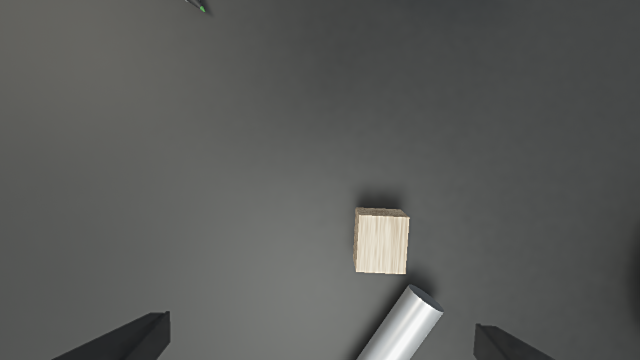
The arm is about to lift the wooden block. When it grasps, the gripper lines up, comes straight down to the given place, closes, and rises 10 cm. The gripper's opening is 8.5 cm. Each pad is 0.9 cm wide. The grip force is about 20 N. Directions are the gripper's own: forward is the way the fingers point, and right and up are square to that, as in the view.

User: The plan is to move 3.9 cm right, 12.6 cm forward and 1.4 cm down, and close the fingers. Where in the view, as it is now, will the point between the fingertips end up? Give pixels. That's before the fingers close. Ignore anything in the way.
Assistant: [384, 247]

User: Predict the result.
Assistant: The fingers miss it, and close on air.
